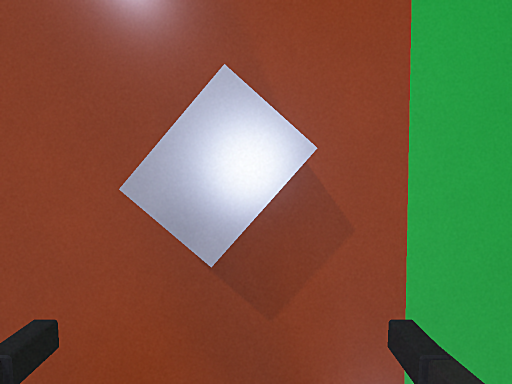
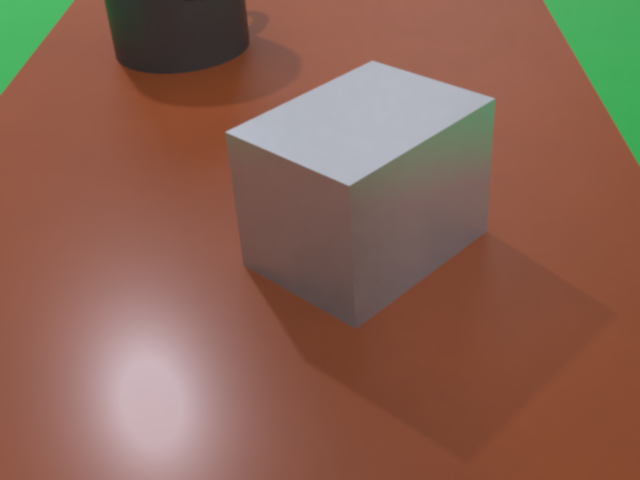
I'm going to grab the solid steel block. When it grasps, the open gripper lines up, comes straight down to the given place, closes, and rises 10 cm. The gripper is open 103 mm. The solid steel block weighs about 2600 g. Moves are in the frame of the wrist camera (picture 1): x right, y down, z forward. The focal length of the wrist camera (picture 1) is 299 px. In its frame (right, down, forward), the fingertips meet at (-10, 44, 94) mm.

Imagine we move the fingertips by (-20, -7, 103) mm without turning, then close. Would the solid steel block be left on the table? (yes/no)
yes

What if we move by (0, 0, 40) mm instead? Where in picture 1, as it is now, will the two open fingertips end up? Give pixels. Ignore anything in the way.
(118, 291) and (348, 291)

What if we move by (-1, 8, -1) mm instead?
(53, 361) and (383, 361)

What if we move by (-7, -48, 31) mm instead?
(91, 183) and (337, 183)
